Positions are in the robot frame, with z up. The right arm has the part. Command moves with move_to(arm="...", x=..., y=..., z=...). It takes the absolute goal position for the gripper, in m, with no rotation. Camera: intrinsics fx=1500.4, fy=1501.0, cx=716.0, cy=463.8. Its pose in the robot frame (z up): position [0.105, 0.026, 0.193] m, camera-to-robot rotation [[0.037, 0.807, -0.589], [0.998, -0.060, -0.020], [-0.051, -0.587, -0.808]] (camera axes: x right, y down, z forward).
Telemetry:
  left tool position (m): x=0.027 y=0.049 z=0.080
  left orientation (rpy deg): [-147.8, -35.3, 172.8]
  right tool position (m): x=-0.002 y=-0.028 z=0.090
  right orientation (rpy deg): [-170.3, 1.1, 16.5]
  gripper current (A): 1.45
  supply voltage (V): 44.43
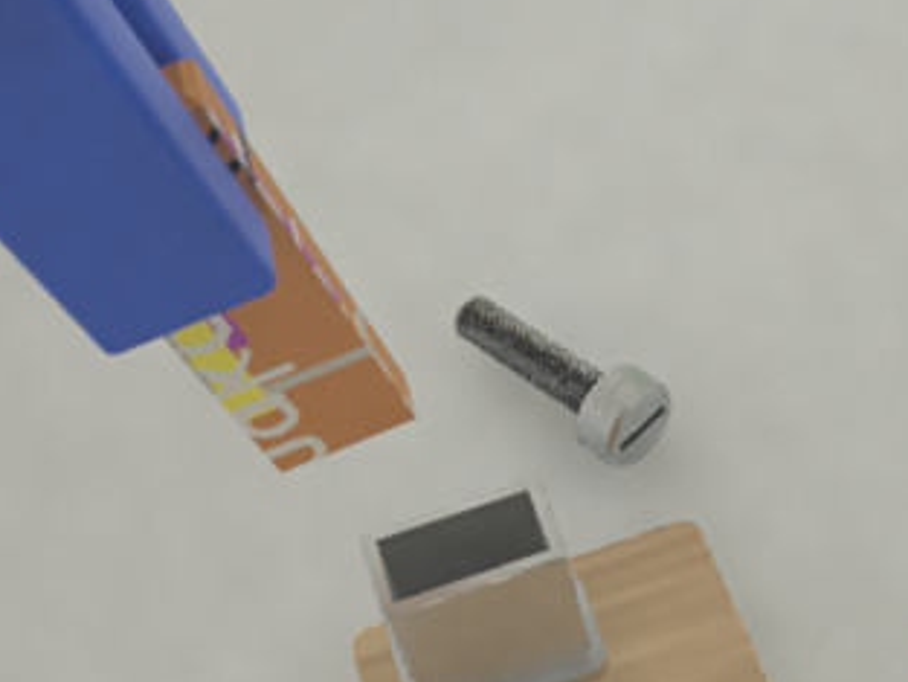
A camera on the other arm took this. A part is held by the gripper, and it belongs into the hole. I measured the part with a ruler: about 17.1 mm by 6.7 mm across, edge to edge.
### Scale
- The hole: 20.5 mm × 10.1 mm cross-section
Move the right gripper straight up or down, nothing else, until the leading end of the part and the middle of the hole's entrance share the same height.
move_to(arm="right", x=-0.002, y=-0.028, z=0.071)
